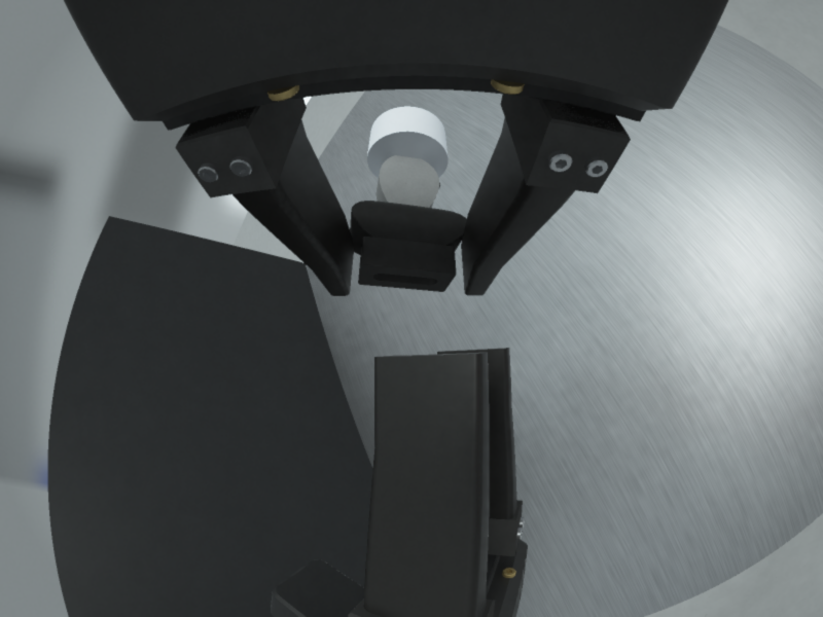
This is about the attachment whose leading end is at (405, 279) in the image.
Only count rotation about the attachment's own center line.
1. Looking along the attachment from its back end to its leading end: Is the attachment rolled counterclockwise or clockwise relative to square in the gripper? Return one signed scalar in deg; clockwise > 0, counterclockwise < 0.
-12

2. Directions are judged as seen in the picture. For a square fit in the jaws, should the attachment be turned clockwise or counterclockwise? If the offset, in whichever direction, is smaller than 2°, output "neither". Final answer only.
Counterclockwise

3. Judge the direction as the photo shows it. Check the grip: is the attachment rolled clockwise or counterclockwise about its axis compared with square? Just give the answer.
Clockwise
